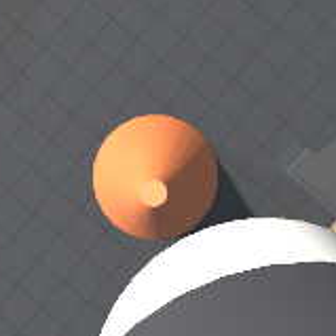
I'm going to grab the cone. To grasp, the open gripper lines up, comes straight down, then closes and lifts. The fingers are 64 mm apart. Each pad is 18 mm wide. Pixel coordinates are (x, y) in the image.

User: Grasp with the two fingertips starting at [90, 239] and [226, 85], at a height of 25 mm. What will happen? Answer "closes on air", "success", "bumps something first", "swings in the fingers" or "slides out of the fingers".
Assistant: success
